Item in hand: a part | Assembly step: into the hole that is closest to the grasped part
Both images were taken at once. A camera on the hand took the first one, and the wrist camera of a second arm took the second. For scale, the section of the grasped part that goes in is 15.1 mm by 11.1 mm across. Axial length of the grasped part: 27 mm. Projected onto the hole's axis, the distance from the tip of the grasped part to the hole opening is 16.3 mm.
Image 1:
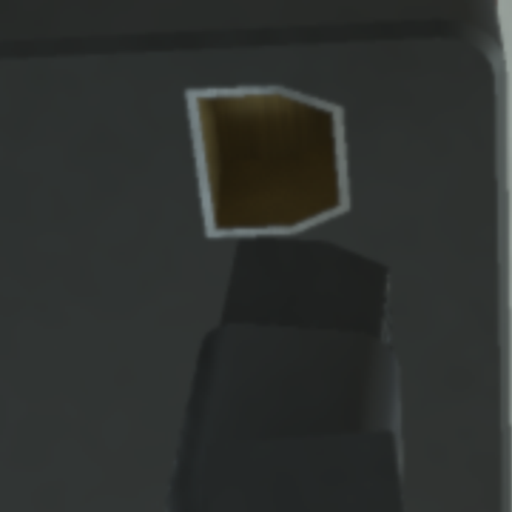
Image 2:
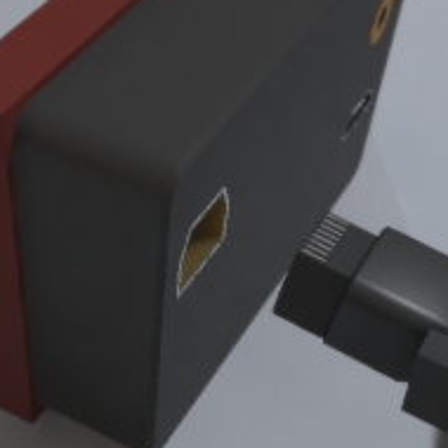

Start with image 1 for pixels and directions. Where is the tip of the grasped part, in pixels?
(318, 309)

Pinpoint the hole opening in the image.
(271, 162)

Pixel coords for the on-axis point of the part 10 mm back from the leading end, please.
(301, 420)

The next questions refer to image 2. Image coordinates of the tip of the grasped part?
(301, 257)

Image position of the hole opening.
(203, 238)

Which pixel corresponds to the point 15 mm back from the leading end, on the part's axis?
(391, 303)

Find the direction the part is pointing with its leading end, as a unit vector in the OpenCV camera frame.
[-0.86, -0.48, 0.17]

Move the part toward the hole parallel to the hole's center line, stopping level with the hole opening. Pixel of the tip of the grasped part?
(205, 219)

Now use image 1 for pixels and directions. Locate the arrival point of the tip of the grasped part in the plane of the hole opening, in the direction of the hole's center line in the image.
(319, 158)

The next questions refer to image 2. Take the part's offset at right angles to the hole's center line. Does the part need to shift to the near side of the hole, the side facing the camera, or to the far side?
far

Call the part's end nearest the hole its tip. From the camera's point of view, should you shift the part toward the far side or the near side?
The far side

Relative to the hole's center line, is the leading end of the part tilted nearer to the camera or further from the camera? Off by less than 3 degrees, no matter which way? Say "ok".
Nearer

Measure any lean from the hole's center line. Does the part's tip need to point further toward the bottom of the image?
Yes

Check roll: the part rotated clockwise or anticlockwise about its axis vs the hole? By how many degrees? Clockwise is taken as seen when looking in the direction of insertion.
1 degree clockwise
